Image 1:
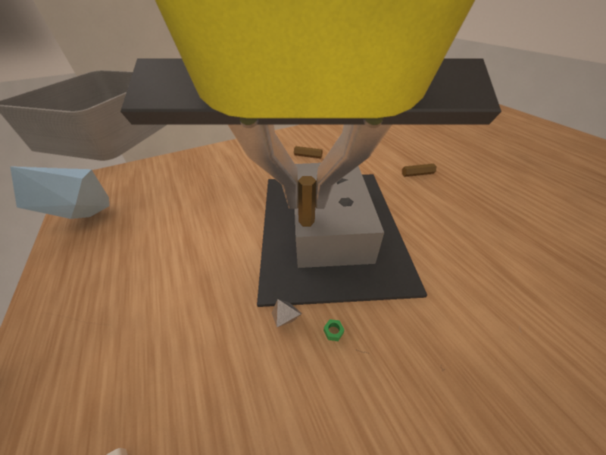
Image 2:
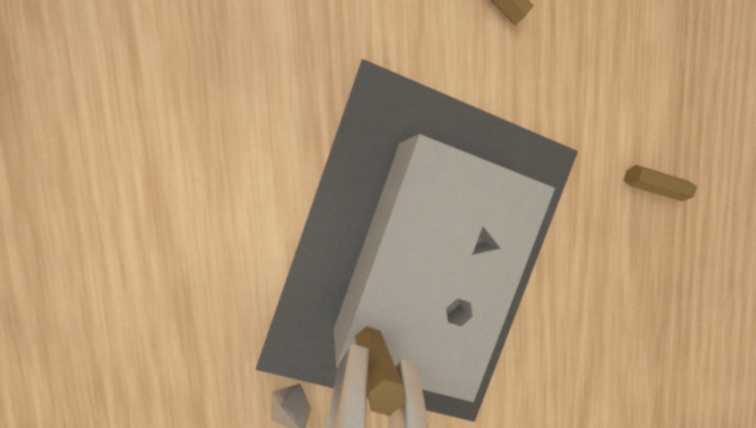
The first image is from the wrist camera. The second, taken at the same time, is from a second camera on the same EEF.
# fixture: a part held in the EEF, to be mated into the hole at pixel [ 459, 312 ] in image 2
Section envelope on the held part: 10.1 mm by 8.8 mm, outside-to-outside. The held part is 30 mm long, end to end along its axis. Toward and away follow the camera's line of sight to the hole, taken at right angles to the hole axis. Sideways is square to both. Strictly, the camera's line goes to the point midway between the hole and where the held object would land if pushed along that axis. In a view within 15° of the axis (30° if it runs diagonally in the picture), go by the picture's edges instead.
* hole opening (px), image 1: (346, 202)
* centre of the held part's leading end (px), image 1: (306, 221)
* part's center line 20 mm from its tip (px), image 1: (306, 195)
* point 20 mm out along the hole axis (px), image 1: (349, 176)
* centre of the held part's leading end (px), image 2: (368, 339)
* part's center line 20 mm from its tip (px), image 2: (379, 374)
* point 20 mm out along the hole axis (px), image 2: (486, 339)
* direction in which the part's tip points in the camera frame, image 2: [-0.18, -0.12, 0.98]
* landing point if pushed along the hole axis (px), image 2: (368, 339)
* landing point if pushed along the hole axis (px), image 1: (306, 222)
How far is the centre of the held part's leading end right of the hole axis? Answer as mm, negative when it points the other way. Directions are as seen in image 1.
-24.5
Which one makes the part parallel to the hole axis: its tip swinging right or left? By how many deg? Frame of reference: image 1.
1 degree right
